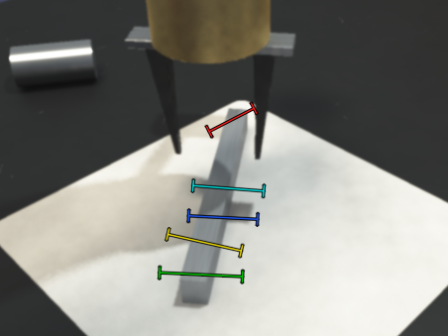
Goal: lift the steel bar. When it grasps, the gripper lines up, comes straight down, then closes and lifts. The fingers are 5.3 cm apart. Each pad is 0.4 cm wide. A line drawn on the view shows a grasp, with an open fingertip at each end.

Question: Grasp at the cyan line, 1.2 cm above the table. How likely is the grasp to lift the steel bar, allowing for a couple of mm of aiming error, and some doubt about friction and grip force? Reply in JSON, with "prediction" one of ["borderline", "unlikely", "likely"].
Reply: {"prediction": "likely"}
